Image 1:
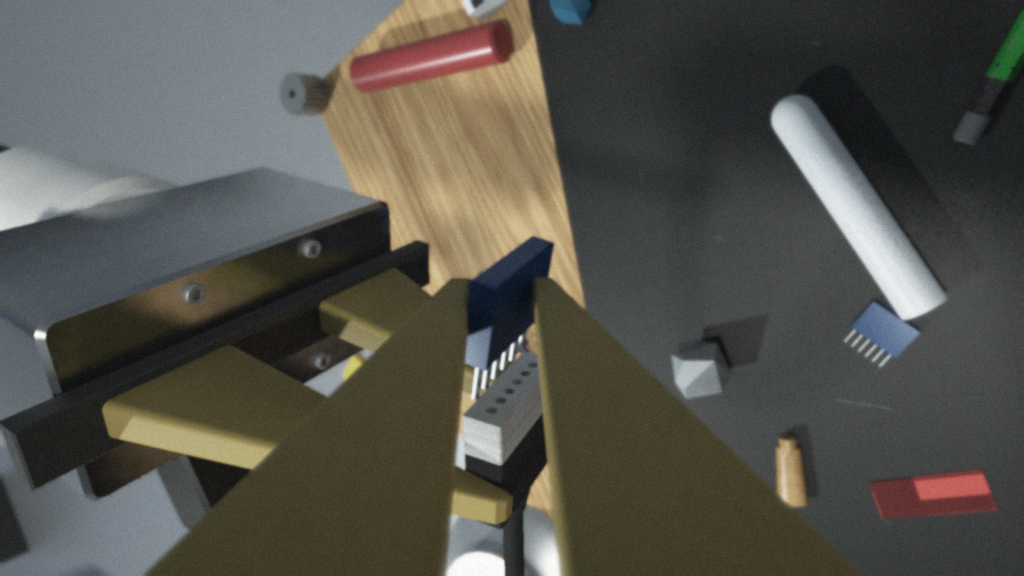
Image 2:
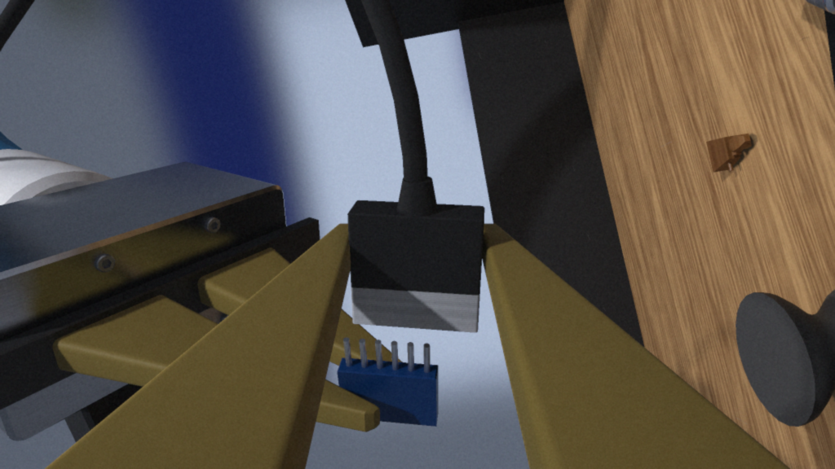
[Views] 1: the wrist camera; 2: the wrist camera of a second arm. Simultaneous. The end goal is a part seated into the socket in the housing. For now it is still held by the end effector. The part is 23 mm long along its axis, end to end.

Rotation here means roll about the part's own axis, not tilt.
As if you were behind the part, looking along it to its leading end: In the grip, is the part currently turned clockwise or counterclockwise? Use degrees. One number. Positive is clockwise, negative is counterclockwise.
+27

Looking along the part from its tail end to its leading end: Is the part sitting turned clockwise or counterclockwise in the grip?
Clockwise

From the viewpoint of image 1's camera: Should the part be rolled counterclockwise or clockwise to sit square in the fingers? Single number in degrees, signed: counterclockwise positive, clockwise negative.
+27
